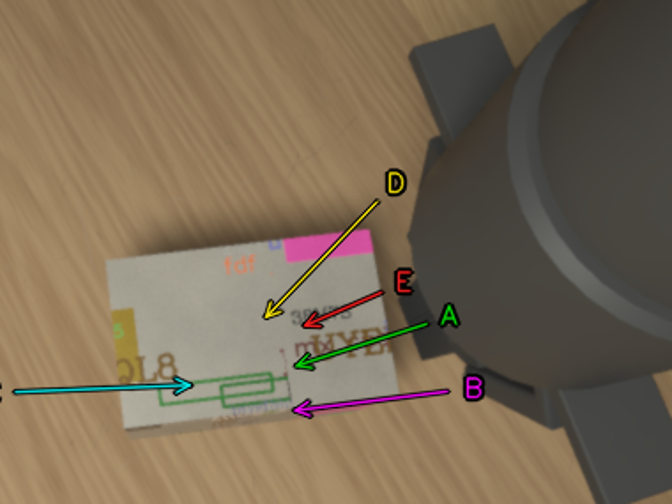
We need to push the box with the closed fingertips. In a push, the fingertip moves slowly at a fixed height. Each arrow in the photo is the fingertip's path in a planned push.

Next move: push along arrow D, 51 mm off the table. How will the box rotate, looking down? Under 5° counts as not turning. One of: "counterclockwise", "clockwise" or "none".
clockwise
